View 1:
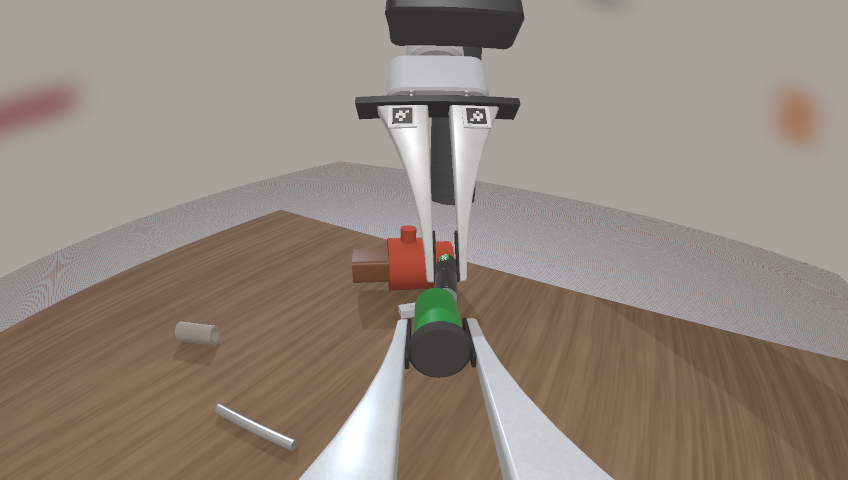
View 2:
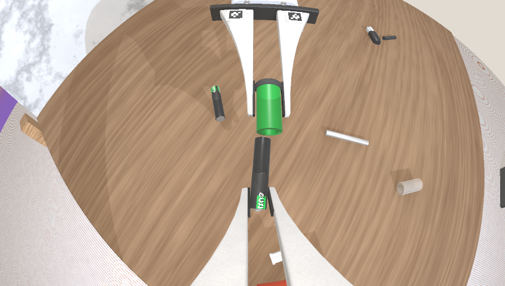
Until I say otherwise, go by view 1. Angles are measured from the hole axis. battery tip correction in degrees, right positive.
5
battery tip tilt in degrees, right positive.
-5
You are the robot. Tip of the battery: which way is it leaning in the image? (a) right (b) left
b
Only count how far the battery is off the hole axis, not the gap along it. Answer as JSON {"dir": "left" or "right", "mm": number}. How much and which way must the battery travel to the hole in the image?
{"dir": "left", "mm": 5}
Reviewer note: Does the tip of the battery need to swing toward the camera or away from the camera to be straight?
The tip needs to swing 2° toward the camera.
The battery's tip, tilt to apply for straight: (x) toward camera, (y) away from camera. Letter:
x
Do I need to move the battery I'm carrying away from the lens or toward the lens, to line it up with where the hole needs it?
I need to move it away from the lens.
